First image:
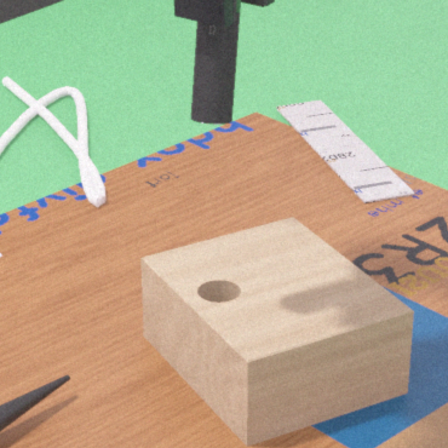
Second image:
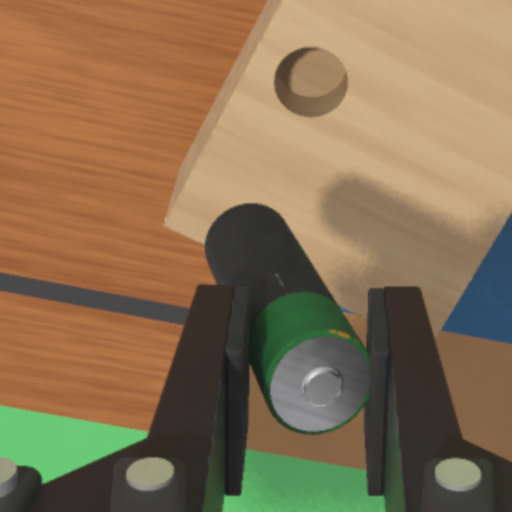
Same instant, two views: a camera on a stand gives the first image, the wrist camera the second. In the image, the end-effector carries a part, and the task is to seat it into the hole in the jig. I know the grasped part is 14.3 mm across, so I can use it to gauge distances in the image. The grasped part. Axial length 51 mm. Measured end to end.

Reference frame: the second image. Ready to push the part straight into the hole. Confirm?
Not yet. Tilt the part's rear end 14 degrees left and 5 degrees farther from the camera, pivoting on its tip. Shift the part 9.3 mm right and 4.5 mm closer to the camera. Then push it straight in.
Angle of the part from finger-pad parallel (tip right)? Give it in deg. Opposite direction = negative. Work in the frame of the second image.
-14
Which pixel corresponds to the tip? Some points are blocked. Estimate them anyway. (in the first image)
[211, 120]
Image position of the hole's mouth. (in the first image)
[218, 291]
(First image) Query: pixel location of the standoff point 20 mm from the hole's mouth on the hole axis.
[218, 244]
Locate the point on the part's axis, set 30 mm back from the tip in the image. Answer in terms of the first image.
[217, 32]
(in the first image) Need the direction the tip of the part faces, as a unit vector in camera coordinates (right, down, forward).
[-0.06, 0.95, 0.29]
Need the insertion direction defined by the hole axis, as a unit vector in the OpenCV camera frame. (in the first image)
[0.03, 0.86, 0.51]
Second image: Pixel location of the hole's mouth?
[311, 82]
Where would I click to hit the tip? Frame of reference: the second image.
[247, 243]
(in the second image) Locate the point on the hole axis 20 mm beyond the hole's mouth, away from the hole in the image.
[310, 112]
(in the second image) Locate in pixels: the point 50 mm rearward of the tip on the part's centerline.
[320, 384]
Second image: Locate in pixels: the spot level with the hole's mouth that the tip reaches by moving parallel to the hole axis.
[267, 98]
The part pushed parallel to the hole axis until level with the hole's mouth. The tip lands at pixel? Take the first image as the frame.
[212, 305]
